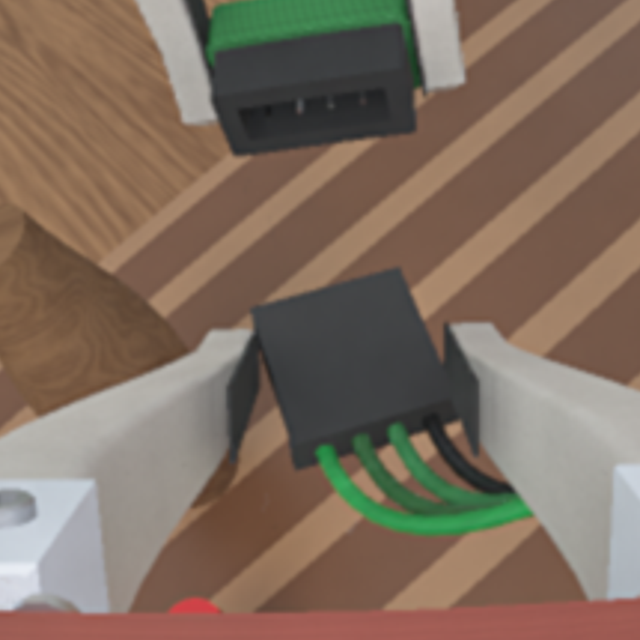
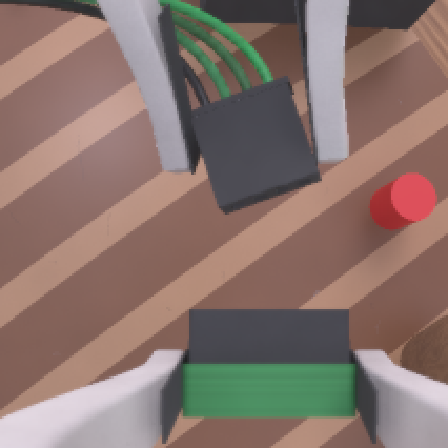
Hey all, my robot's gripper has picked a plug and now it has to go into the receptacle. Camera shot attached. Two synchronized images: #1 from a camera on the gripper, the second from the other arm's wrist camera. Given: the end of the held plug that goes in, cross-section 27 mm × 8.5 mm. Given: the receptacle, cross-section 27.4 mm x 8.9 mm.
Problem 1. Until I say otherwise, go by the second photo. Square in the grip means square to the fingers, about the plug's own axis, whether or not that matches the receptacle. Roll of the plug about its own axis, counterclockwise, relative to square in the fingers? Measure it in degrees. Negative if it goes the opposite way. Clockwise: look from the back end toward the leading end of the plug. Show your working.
Across its leading end, its midline runs from (222, 211) to (320, 176)
Square in the fingers, that would run from (222, 211) to (320, 176)
So it's rolled about 0°
So: 0

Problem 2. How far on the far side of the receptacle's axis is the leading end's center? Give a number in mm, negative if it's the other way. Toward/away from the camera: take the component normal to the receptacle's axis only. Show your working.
The second photo: leading end at (271, 194), receptacle at (269, 313)
The first photo: leading end at (326, 300), receptacle at (315, 114)
Let g be the gap along the axis, d the offset away from the second photo's camera, and s the offset to the right in the second photo
s ≈ 0.5 mm
In the second photo it looks 30.7 mm out along the axis: 0.99 g - 0.13 d = 30.7
In the first photo it looks 32.1 mm out along the axis: 0.73 g + 0.67 d + 0.15 s = 32.1
Solving: g = 32.6 mm, d = 12.3 mm
So: +12.3

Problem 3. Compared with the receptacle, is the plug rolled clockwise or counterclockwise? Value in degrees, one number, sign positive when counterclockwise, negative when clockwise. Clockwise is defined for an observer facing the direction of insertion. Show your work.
Across its leading end, its midline runs from (222, 211) to (320, 176)
Matched to the receptacle, that would run from (220, 209) to (321, 179)
So it's rolled about 10° clockwise
So: -10

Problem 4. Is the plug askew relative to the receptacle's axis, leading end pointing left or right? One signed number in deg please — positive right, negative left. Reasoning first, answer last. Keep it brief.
Leading end at (271, 194)
20 mm back along its center line: (248, 125)
If it were straight, that would be at (271, 121)
The difference has a component of 22.9 px left
At about 3.8 px/mm, that's 22.9 / 3.8 = 6.0 mm
Its back end leans asin(6.0 / 20) = 17° that way, so its leading end points right
So: +17

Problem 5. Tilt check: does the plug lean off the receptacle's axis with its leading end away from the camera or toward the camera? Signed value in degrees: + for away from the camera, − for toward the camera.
-1

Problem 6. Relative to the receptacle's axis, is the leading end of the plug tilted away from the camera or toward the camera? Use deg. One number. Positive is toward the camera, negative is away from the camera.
+1

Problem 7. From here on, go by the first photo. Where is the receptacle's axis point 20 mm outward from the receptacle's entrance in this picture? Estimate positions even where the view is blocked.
(314, 199)

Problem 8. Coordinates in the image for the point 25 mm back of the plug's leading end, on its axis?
(371, 418)

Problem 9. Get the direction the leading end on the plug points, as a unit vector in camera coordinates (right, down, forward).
[-0.31, -0.78, 0.54]

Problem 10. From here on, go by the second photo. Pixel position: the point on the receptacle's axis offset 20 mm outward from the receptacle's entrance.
(269, 230)

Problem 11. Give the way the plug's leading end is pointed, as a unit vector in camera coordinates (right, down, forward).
[0.30, 0.95, -0.10]

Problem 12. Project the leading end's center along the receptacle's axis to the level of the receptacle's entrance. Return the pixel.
(271, 320)

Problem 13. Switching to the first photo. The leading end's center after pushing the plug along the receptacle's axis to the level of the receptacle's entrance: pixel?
(326, 157)
